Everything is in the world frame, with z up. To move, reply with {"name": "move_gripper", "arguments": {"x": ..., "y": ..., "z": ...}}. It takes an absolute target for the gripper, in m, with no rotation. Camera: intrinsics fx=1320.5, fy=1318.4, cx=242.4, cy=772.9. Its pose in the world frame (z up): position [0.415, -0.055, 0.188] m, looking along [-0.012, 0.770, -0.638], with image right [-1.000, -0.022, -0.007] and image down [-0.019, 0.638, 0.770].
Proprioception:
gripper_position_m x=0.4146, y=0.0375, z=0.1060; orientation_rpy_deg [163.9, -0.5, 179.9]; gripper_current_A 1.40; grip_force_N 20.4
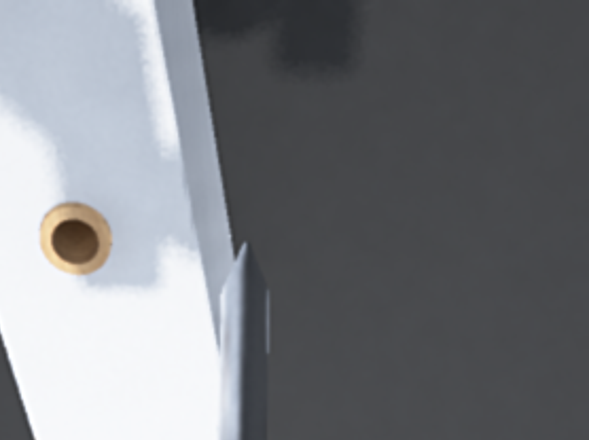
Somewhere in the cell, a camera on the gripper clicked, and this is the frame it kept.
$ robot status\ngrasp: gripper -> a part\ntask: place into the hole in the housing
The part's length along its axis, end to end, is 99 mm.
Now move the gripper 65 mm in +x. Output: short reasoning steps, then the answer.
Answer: Now at x=0.4146, y=0.0375, z=0.1060
Move by x=0.0650, y=0.0000, z=0.0000
x: 0.4146 + 0.0650 = 0.4796
y: 0.0375 + 0.0000 = 0.0375
z: 0.1060 + 0.0000 = 0.1060
Answer: {"name": "move_gripper", "arguments": {"x": 0.4796, "y": 0.0375, "z": 0.1060}}

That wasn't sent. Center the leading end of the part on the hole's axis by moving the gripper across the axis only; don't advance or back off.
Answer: {"name": "move_gripper", "arguments": {"x": 0.4349, "y": 0.0400, "z": 0.1060}}
